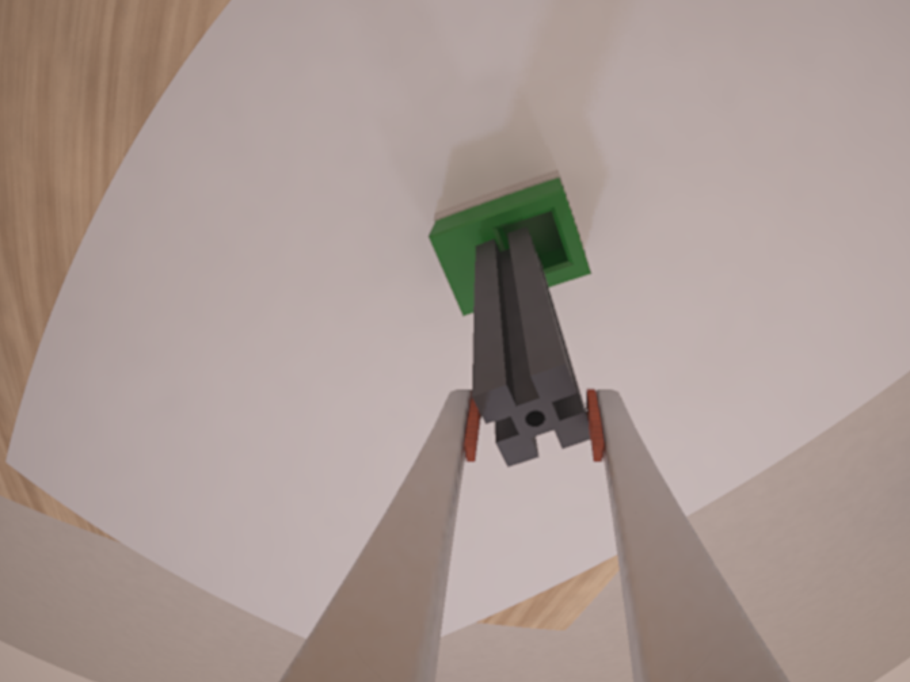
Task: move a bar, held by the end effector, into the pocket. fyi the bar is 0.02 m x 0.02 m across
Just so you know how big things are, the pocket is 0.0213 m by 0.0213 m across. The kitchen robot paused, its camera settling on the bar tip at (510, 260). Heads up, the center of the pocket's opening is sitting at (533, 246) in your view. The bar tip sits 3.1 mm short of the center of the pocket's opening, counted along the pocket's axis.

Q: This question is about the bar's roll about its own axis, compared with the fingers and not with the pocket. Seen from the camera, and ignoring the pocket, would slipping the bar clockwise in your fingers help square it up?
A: Yes
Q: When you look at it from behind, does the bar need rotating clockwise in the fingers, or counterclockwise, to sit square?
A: clockwise
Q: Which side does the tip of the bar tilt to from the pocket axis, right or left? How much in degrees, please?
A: Left, 3°
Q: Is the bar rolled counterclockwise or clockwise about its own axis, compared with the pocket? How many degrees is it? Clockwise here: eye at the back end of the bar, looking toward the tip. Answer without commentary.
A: Counterclockwise, 1°
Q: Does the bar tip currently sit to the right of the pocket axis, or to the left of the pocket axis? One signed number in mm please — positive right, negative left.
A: -8.7
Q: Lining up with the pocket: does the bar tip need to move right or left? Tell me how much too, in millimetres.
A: Right, 8.7 mm
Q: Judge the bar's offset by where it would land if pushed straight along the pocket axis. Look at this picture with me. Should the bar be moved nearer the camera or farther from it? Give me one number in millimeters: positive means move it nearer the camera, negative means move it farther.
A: +3.8 mm
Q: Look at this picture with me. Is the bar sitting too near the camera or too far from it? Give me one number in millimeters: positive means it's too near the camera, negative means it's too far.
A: -3.8 mm
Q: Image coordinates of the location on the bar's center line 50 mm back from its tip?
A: (519, 315)
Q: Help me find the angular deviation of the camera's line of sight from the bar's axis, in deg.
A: 19°
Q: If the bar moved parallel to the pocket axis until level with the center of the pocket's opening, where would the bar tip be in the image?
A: (510, 257)
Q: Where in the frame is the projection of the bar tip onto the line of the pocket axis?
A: (533, 249)
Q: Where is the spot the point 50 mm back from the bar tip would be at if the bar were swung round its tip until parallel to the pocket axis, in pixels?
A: (510, 317)
